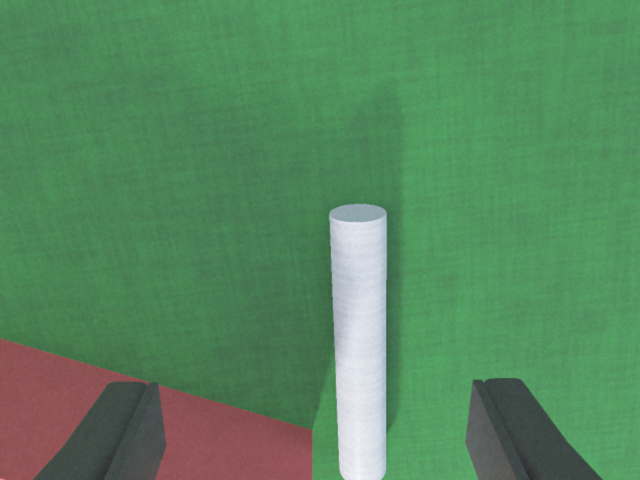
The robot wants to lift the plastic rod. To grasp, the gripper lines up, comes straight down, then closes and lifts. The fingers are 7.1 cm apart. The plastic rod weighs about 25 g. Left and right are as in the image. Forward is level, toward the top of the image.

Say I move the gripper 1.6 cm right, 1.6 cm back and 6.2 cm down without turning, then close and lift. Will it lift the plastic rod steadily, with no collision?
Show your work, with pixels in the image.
Open fingertips: (261, 332) and (462, 330)
Their height above the table: 0.9 cm
Way in: clear.
The fingers overlap it by 0.9 cm from their tips.
Width at the pads: 1.8 cm
Once gripped, the pads press on it about 5° from head-on.
Weight: about 25 g
Center of mass: (360, 353), 0.9 cm horizontally from the middle of where it's gripped
The pads can hold that.
Answer: Yes
